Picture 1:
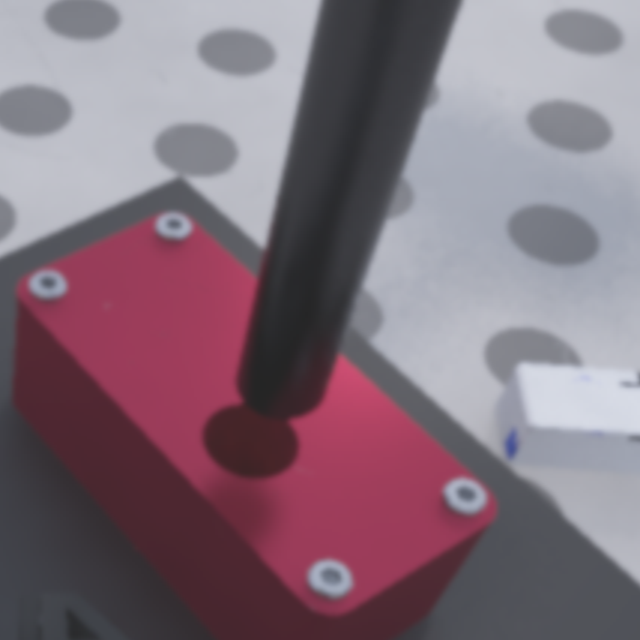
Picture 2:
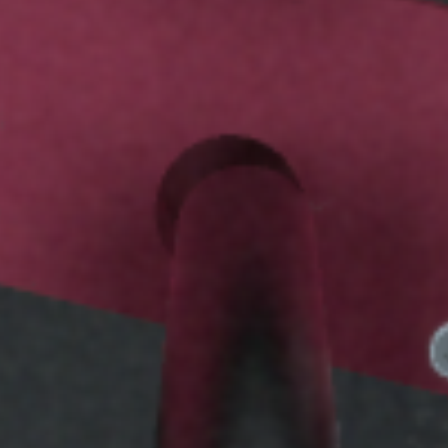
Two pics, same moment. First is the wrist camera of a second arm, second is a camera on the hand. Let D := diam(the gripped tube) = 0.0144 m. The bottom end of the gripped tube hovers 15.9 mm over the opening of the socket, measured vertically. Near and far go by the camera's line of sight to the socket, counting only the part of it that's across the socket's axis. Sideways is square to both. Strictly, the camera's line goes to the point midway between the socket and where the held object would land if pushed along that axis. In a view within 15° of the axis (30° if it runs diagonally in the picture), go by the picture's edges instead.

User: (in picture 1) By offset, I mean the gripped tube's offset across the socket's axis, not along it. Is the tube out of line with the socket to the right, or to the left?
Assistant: right

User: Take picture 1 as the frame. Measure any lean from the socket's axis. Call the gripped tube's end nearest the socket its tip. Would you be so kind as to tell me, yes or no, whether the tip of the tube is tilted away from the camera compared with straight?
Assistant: Yes

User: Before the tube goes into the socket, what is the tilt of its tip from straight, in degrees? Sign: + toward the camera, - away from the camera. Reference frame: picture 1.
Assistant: -7°

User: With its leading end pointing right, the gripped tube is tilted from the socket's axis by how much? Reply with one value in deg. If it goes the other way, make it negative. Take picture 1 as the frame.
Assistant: 2

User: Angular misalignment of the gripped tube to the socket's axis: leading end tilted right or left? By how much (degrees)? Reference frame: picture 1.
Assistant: right, 2°

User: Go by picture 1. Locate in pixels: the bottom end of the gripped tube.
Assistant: (281, 382)

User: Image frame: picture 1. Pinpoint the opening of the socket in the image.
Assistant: (250, 440)

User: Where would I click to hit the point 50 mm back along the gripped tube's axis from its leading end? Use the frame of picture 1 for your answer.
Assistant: (354, 125)

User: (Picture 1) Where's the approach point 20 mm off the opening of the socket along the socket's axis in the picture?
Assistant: (277, 357)

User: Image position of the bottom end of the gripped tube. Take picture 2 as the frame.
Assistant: (245, 233)

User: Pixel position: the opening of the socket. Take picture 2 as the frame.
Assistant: (229, 211)

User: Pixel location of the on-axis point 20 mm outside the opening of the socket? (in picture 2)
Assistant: (226, 237)

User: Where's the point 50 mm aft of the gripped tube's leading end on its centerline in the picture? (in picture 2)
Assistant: (246, 391)

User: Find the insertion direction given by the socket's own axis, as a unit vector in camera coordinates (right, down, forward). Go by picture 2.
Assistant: [0.04, -0.31, 0.95]

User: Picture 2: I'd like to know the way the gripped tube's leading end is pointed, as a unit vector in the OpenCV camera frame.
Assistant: [0.02, -0.42, 0.91]

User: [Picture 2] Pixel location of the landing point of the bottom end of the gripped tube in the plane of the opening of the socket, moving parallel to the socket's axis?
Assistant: (247, 213)

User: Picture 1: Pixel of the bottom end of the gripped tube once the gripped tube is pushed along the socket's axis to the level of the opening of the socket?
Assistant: (259, 447)
